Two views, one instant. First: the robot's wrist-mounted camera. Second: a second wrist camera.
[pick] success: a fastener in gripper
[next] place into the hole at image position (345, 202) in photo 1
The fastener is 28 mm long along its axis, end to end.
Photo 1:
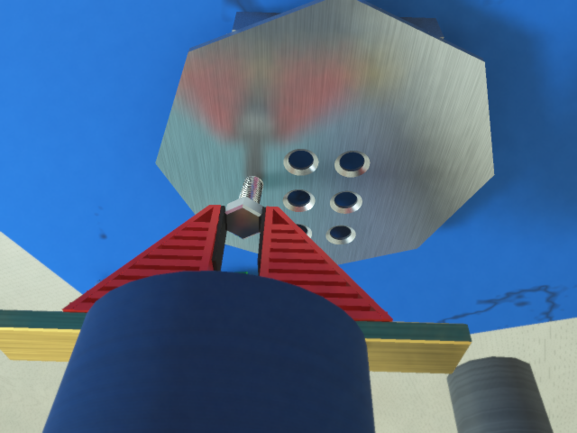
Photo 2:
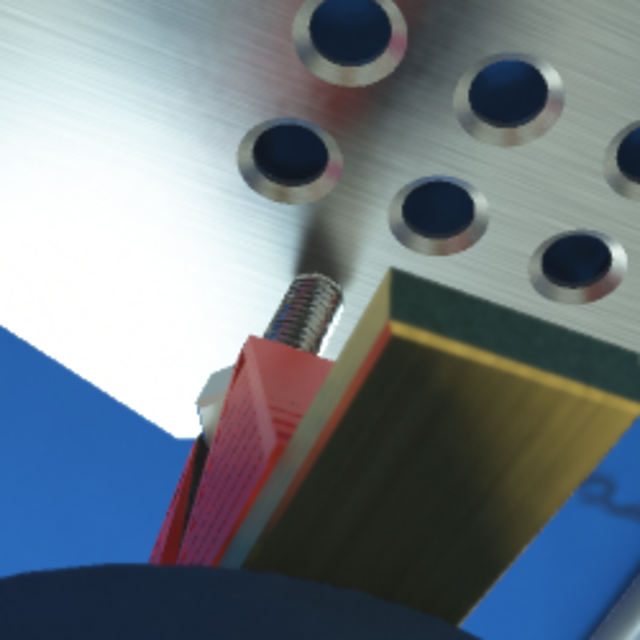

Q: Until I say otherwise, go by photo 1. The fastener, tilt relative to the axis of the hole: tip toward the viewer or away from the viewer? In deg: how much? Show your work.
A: If it were straight, the fastener would be seen about 44° from end-on
It's seen about 29° from end-on
Its tail end leans 44 - 29 = 15° toward the viewer, so its tip points away from the viewer
=> away, 15 degrees
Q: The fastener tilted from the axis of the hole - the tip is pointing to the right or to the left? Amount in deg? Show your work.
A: Tip at (253, 184)
20 mm back along its center line: (246, 211)
If it were straight, that would be at (249, 222)
The difference has a component of 2.1 px to the left
At about 2.79 px/mm, that's 2.1 / 2.79 = 0.8 mm
Its tail end leans asin(0.8 / 20) = 2° that way, so its tip points to the right
=> right, 2 degrees
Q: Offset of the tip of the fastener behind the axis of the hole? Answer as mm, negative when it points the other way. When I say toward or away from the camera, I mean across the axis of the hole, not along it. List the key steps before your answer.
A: Photo 1: tip at (253, 184), hole at (345, 202)
Photo 2: tip at (318, 294), hole at (508, 100)
Let g be the gap along the axis, d the offset away from photo 1's camera, and s the offset to the right in photo 1
s ≈ -36.8 mm
In photo 1 it looks -10.0 mm out along the axis: 0.72 g + 0.69 d + 0.1 s = -10.0
In photo 2 it looks -27.5 mm across the axis (right is positive): 0.87 d + 0.5 s = -27.5
Solving: g = 1.2 mm, d = -10.5 mm
=> -10.5
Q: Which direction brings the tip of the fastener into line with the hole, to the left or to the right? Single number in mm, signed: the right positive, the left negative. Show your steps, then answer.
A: Tip at (253, 184), hole at (345, 202)
Gap along the axis ≈ 1.1 mm
Pushed straight in, it lands at (253, 182)
Its miss has a component of 92.3 px to the left
Scale that way ≈ 2.51 px/mm
Offset = 92.3 / 2.51 = 36.8 mm
=> 36.8
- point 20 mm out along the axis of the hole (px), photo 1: (349, 240)
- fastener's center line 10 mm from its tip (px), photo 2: (294, 340)
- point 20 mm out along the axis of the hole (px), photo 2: (517, 206)
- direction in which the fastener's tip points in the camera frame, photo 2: [0.28, -0.66, 0.70]
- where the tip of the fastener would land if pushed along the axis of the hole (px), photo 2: (318, 289)
